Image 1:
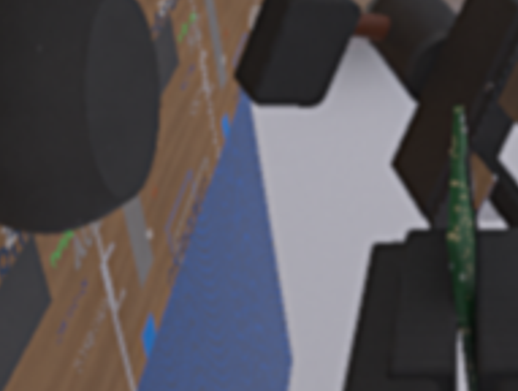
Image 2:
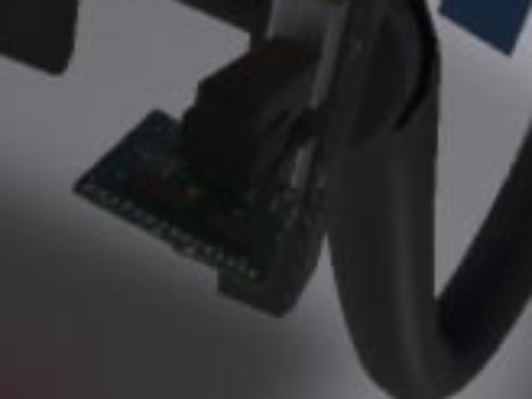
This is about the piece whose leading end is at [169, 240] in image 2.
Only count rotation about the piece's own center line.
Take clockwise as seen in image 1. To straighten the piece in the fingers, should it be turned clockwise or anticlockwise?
clockwise
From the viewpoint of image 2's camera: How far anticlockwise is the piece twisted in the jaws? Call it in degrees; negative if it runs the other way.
-6.8
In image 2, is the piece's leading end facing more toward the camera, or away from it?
toward
